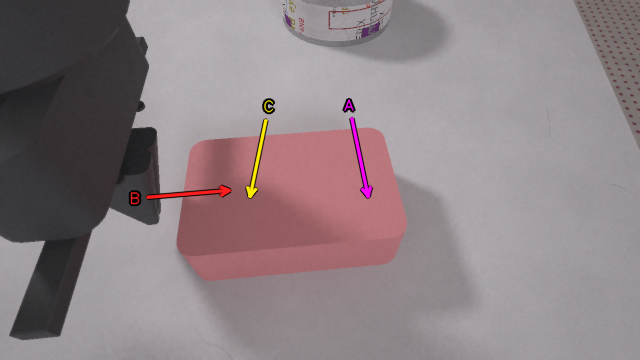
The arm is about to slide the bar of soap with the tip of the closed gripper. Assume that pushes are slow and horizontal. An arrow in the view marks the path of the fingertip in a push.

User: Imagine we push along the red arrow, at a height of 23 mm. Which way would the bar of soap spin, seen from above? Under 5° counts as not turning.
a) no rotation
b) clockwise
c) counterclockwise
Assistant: a
